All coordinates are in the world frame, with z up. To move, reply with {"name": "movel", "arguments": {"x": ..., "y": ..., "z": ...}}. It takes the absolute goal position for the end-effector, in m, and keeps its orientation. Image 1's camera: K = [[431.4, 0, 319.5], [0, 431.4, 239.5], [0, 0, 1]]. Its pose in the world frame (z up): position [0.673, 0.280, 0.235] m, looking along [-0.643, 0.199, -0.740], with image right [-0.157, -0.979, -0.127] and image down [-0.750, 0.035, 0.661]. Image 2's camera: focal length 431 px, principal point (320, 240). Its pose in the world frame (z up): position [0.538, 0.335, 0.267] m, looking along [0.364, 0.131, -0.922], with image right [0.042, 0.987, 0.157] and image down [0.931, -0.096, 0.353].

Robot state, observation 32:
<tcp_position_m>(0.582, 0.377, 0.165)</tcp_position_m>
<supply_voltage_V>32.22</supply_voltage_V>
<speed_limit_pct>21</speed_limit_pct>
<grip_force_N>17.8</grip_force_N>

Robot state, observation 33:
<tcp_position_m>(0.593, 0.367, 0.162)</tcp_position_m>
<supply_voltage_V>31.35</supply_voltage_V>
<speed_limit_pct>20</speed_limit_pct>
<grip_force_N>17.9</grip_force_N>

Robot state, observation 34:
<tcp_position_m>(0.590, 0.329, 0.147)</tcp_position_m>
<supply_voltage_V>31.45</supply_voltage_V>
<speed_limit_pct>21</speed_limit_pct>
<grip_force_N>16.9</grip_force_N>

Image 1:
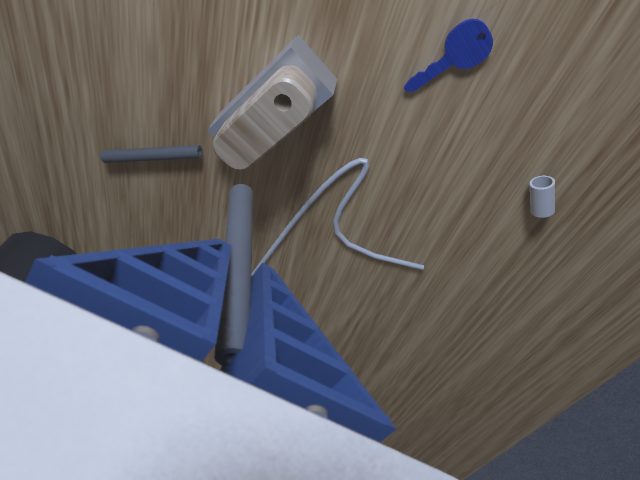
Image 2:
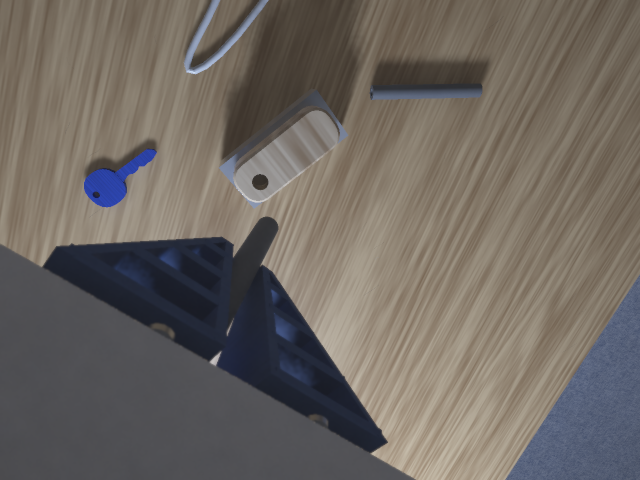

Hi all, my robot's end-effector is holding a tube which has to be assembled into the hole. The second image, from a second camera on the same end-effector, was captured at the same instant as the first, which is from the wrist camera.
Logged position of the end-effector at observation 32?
(0.582, 0.377, 0.165)
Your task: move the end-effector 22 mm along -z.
{"name": "movel", "arguments": {"x": 0.590, "y": 0.329, "z": 0.125}}
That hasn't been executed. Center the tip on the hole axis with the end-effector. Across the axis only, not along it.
{"name": "movel", "arguments": {"x": 0.590, "y": 0.328, "z": 0.147}}
